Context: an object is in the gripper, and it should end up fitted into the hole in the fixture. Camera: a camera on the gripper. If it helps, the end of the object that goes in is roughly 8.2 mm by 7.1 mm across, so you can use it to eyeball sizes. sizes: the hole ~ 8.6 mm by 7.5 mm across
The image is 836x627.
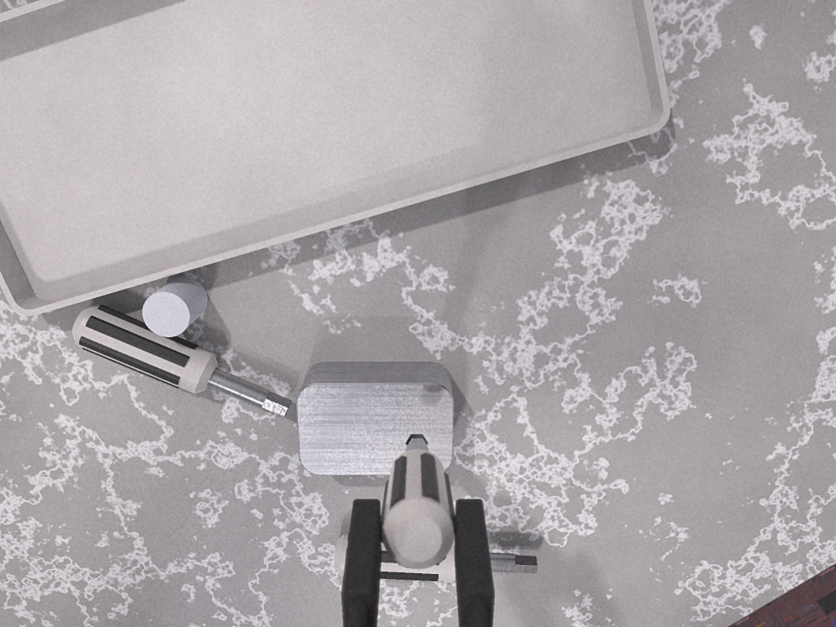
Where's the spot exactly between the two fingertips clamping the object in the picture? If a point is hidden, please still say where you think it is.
[417, 528]
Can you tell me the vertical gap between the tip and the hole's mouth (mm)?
19 mm
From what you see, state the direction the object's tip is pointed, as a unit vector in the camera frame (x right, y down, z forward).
[0.00, -0.05, 1.00]
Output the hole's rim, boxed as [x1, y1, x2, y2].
[406, 434, 427, 451]
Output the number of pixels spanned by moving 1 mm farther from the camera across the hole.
2.3
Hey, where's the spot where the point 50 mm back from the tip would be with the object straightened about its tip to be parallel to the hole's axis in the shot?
[416, 528]
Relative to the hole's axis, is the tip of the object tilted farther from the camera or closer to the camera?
Farther
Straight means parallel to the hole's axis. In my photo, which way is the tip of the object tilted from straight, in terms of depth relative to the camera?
Away from the camera
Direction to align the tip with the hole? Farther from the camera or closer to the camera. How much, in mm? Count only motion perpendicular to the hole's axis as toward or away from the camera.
Farther, 8 mm
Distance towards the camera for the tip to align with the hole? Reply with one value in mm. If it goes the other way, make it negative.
-8
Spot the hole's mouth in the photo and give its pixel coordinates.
[416, 443]
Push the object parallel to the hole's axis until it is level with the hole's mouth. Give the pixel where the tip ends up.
[417, 425]
